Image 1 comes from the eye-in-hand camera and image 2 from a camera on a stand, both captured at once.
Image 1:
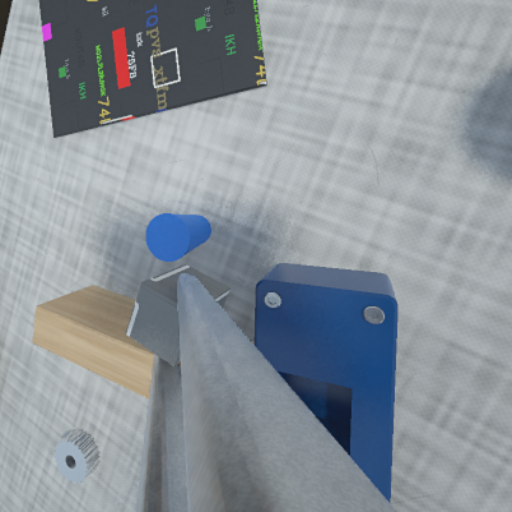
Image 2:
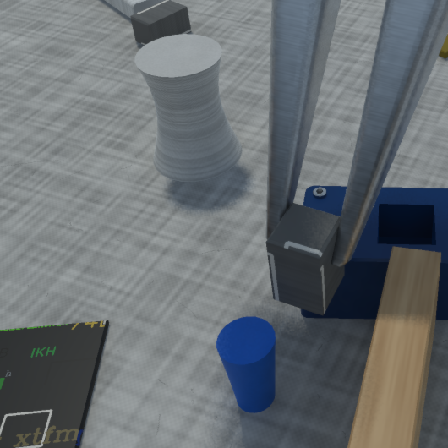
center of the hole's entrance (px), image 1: (312, 412)
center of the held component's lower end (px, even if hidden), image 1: (200, 297)
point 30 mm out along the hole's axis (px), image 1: (297, 481)
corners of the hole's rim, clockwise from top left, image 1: (277, 370), (352, 388), (349, 457), (276, 434)
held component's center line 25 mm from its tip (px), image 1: (160, 321)
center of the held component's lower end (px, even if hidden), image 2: (309, 288)
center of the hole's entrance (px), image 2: (406, 223)
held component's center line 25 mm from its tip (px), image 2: (305, 233)
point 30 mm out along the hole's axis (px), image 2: (409, 156)
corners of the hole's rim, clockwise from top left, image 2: (378, 203), (434, 204), (436, 245), (377, 243)
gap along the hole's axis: 4 mm
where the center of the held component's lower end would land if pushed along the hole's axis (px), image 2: (310, 297)
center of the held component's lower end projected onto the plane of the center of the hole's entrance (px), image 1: (204, 294)

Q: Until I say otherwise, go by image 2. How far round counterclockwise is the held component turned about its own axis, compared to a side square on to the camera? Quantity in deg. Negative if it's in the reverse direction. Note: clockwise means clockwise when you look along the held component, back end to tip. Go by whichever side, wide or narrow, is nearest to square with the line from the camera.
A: -29

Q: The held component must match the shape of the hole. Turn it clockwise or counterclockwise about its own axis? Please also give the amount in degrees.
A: counterclockwise, 19°

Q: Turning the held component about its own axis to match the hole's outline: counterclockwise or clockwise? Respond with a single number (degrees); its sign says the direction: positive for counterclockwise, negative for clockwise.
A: +19

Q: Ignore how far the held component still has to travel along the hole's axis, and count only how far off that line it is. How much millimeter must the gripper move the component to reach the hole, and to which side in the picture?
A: 32 mm to the right

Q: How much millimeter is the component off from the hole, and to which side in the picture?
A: 32 mm to the left

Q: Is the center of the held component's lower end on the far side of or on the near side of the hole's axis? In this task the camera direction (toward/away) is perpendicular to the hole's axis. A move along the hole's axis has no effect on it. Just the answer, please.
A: near side

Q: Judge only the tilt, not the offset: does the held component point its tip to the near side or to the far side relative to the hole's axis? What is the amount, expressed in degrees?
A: far side, 4°

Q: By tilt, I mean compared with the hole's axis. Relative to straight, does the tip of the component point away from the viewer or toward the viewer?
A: away

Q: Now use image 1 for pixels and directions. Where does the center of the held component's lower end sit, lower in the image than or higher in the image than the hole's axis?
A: higher

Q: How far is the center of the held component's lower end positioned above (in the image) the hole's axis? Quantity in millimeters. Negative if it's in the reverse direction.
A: +30

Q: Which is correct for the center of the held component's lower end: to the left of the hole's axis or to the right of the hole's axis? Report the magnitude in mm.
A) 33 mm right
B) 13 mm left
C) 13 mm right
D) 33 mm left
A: D

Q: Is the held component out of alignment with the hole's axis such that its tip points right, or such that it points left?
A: right

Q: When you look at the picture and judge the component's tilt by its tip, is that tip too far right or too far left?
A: The tip is too far right.
